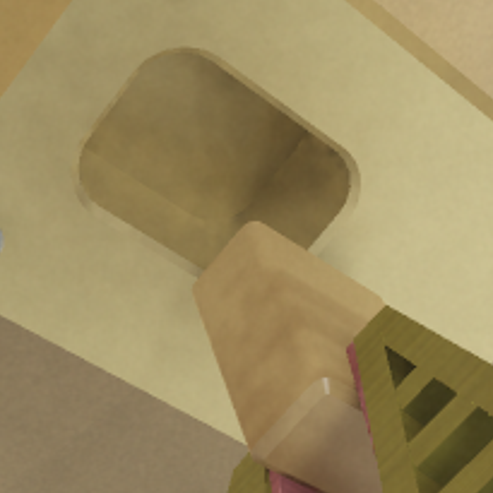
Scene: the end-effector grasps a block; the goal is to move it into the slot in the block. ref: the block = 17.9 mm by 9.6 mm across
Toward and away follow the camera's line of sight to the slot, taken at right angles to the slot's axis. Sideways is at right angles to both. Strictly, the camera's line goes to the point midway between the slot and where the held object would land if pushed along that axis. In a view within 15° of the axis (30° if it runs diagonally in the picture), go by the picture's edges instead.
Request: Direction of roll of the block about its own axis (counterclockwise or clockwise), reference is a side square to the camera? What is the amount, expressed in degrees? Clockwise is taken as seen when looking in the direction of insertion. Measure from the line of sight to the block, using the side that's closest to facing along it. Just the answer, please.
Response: 28.9° counterclockwise
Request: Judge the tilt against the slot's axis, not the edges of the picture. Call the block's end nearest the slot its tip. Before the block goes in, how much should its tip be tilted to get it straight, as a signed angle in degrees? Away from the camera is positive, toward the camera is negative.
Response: +1.8°
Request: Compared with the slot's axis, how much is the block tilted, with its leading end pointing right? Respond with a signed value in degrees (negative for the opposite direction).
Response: +3.1
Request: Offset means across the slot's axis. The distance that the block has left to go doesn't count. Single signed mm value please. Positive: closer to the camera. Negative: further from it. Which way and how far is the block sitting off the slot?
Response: -12
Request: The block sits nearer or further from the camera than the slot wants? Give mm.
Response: Further, 12 mm.
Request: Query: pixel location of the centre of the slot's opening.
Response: [221, 181]
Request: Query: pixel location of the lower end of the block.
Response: [287, 292]
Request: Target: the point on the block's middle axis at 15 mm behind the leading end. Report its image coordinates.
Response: [331, 388]
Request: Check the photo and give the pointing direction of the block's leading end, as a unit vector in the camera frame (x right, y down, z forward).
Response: [-0.25, -0.62, 0.75]
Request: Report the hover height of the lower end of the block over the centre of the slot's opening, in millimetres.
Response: 4
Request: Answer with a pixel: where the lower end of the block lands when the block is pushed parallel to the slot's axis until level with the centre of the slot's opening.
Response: [275, 272]
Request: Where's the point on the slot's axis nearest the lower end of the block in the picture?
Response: [232, 201]
